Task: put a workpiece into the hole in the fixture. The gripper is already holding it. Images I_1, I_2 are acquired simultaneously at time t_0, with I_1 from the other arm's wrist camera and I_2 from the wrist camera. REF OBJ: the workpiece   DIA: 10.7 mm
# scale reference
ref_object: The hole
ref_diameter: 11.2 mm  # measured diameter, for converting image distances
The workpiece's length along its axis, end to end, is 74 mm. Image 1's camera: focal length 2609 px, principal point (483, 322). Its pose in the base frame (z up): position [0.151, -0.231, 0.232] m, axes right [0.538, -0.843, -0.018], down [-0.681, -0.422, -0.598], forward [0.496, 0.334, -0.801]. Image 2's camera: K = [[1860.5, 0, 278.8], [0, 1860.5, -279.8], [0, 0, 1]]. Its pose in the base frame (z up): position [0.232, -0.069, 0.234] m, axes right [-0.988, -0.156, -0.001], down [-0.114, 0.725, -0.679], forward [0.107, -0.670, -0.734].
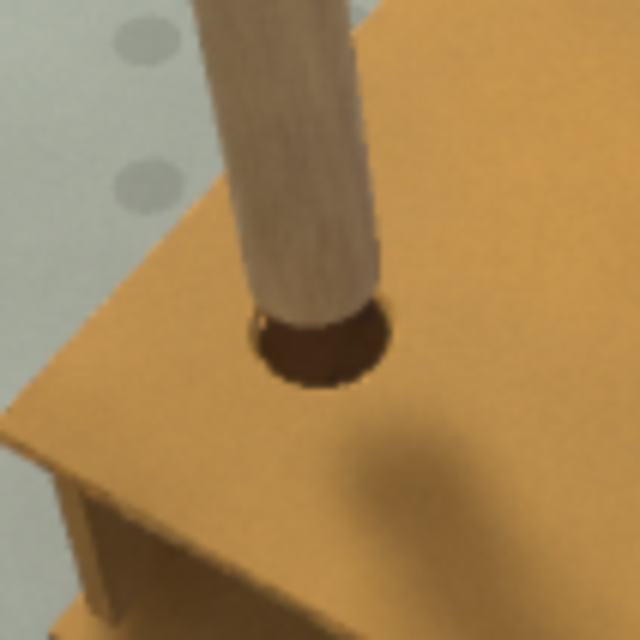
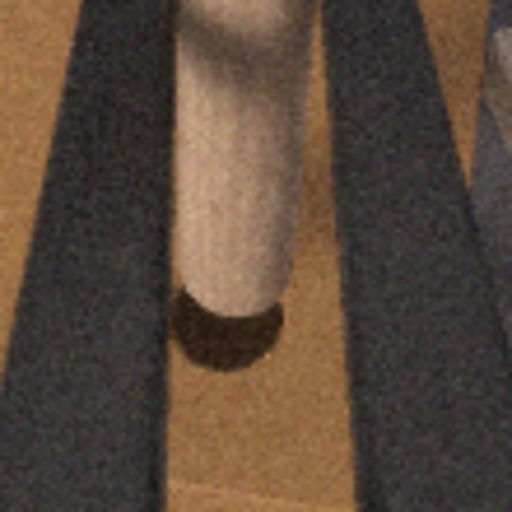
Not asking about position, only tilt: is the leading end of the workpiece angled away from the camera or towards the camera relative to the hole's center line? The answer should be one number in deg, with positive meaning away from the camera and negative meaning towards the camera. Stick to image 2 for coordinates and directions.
1

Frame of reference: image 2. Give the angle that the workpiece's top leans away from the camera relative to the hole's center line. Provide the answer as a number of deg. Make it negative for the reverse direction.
-1

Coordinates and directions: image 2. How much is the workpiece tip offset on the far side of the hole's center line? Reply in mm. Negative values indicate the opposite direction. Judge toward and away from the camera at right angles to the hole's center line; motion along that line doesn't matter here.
0.4

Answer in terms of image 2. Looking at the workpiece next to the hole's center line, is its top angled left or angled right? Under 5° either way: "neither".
neither

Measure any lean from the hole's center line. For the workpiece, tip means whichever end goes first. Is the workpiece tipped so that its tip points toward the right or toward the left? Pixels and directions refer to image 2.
Its tip points toward the left.
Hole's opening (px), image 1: (323, 330)
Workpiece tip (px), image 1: (314, 270)
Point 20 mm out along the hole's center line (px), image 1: (305, 175)
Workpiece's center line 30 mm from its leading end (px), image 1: (273, 18)
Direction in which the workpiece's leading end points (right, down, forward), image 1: [0.04, 0.57, 0.82]
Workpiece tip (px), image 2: (236, 262)
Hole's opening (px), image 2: (227, 312)
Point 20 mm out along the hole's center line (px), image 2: (222, 214)
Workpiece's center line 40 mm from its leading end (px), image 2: (246, 32)
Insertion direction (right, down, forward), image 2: [0.00, 0.68, 0.73]
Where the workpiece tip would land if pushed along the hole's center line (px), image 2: (238, 307)
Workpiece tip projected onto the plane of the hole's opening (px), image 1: (322, 341)
